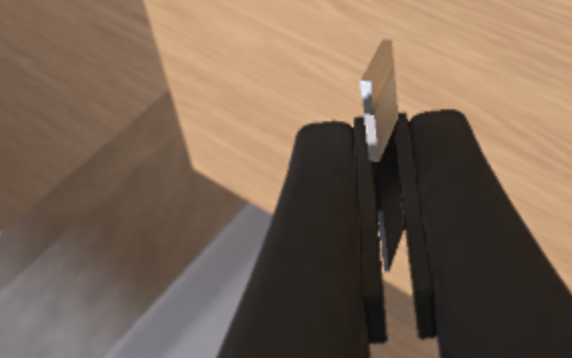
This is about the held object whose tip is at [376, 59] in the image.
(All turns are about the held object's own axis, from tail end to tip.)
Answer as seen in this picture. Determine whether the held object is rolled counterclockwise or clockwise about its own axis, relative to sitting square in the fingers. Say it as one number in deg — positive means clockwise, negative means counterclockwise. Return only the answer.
19
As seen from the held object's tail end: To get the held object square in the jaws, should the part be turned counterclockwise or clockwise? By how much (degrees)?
Clockwise, 19 deg
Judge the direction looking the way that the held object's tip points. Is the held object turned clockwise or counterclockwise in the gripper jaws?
Counterclockwise
